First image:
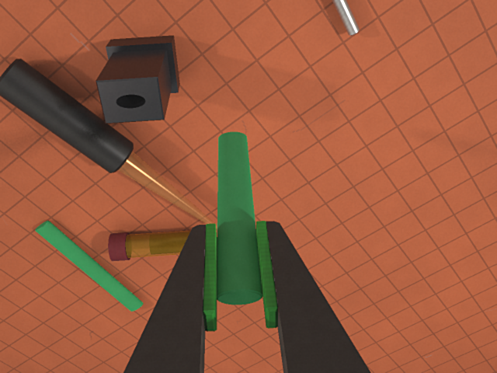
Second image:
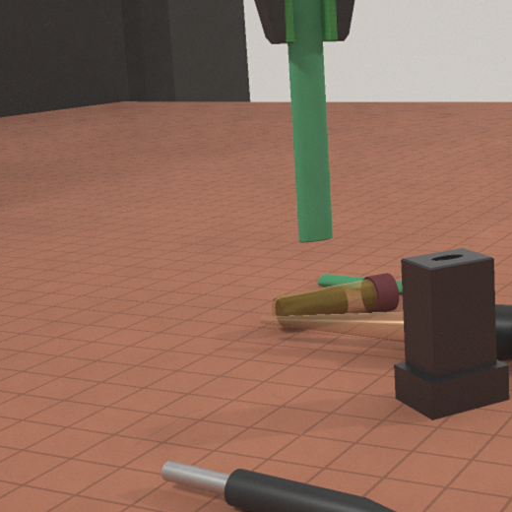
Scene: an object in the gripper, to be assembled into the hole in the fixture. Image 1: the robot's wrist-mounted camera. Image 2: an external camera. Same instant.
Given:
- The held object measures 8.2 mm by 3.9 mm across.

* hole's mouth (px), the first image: [130, 101]
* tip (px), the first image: [232, 137]
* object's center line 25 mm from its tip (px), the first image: [234, 185]
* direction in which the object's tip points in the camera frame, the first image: [-0.03, -0.55, 0.83]
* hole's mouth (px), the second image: [447, 257]
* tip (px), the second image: [316, 240]
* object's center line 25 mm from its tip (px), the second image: [310, 129]
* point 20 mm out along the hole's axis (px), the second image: [444, 172]
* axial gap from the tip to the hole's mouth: 6.6 mm
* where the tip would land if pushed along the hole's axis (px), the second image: [317, 268]
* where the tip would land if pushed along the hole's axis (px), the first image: [232, 127]
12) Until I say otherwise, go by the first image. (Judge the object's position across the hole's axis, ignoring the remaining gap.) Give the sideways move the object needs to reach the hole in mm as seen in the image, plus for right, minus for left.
-30.2 mm
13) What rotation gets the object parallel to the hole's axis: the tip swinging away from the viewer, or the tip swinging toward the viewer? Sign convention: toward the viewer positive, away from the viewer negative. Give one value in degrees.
0
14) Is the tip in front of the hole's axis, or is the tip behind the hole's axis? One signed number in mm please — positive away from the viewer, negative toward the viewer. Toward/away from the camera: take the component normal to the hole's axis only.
2.6
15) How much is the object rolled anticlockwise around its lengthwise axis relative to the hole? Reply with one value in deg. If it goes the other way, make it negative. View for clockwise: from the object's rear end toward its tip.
-1
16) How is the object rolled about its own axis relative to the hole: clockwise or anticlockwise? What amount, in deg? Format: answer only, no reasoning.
1 degree clockwise
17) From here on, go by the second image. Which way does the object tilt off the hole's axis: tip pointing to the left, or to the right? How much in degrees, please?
0 degrees
